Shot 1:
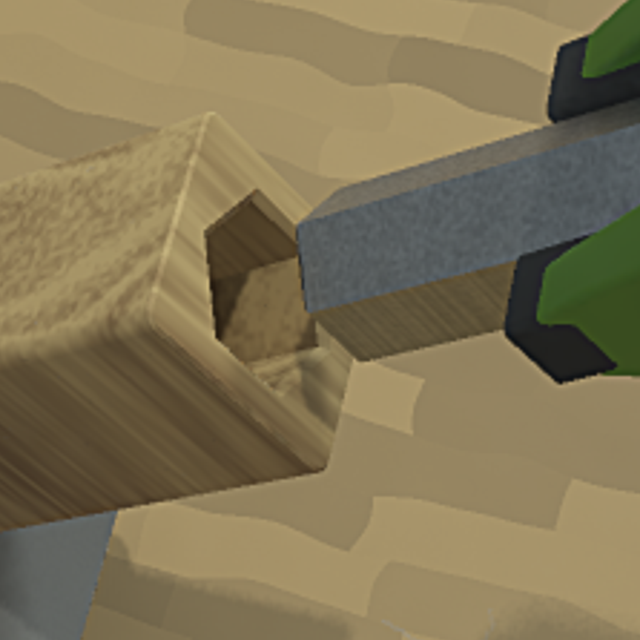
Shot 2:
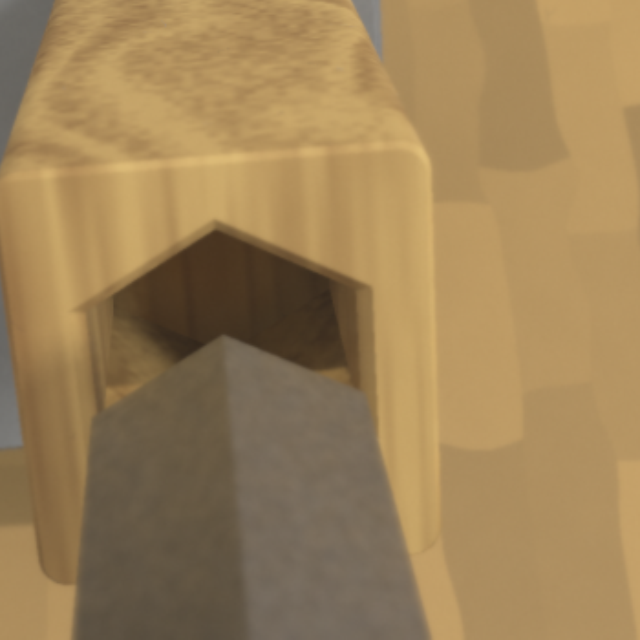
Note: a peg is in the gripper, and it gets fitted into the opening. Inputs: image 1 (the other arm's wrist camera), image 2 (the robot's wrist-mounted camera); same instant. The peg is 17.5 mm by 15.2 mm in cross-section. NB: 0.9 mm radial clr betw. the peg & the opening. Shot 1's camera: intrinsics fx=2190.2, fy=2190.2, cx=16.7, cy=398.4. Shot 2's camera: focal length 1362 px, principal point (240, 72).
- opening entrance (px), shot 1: (269, 292)
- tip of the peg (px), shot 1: (339, 277)
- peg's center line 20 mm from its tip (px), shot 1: (515, 230)
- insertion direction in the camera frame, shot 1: [-0.71, 0.17, 0.69]
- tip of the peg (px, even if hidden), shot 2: (233, 461)
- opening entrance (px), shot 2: (227, 377)
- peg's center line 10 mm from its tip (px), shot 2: (243, 575)
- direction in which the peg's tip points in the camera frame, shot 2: [-0.06, -0.30, 0.95]
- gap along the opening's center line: 8 mm
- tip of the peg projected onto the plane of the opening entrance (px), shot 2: (227, 384)
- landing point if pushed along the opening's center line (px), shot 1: (272, 295)

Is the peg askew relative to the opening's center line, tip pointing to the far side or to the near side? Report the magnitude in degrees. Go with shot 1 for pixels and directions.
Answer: 0 deg

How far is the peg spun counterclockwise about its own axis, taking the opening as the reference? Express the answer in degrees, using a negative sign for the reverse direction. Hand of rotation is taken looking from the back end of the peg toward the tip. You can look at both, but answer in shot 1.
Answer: 0

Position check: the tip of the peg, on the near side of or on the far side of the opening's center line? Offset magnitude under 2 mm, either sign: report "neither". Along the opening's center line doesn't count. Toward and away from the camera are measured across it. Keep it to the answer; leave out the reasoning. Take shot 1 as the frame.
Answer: neither
